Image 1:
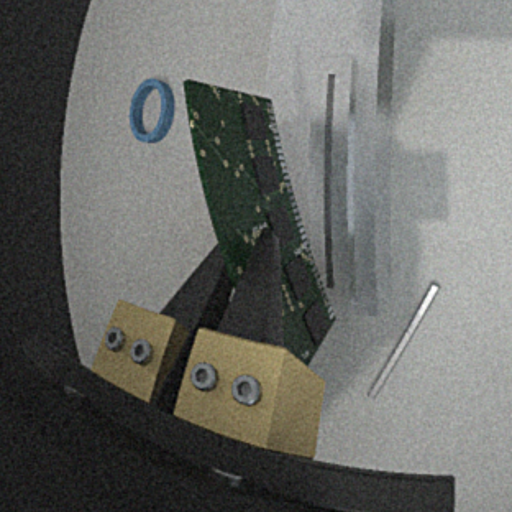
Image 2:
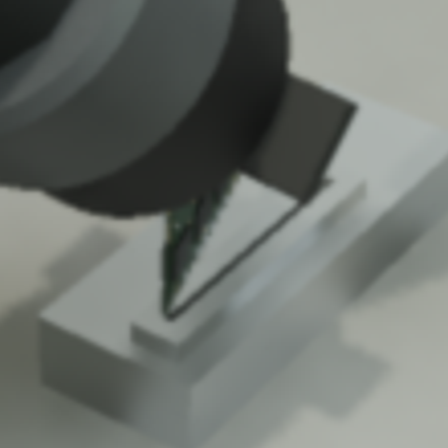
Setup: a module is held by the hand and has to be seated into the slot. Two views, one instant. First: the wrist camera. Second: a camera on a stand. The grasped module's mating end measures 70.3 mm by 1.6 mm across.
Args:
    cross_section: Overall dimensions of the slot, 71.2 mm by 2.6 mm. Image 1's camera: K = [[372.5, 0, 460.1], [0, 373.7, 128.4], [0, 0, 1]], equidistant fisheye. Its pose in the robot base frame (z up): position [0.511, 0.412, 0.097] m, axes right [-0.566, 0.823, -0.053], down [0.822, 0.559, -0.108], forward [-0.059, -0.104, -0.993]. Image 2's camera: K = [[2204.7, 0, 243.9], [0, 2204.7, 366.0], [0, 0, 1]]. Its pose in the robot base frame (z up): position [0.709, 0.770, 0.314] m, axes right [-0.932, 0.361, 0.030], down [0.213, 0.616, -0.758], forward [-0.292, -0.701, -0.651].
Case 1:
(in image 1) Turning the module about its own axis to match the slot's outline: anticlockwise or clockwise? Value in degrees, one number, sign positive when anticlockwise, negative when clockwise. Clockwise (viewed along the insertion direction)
-15

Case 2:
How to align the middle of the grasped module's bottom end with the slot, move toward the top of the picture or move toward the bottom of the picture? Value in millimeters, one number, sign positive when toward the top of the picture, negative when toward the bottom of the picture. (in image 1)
8.2

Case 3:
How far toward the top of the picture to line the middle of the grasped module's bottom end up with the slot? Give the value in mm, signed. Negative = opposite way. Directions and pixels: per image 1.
8.2

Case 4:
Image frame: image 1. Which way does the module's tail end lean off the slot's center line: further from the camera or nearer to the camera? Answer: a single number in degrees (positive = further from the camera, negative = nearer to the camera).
-5

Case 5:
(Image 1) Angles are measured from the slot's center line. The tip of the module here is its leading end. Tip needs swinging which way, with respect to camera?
Toward the camera.

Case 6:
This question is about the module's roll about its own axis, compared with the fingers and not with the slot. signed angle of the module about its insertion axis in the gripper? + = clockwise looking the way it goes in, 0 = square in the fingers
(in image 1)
-15°

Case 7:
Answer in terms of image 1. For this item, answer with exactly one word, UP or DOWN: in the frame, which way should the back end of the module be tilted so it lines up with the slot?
UP

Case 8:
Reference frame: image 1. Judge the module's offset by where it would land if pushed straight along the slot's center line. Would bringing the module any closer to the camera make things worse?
No
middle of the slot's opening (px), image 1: (327, 182)
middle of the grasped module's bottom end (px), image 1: (297, 213)
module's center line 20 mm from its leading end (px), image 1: (268, 228)
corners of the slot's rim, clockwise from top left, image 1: (328, 75), (335, 75), (334, 287), (326, 286)
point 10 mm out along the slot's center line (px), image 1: (314, 183)
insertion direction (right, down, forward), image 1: [0.05, 0.11, 0.99]
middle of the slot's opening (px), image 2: (253, 246)
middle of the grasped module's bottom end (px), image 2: (216, 219)
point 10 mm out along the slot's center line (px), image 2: (255, 213)
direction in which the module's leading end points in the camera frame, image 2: [-0.06, 0.67, 0.74]
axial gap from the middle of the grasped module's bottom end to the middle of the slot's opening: 11.6 mm
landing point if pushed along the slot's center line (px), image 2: (214, 257)
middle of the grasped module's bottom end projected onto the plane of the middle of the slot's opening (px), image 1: (313, 209)

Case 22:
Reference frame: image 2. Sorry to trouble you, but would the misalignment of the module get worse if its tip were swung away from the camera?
Yes

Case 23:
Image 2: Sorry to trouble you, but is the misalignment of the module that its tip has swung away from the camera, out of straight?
Yes
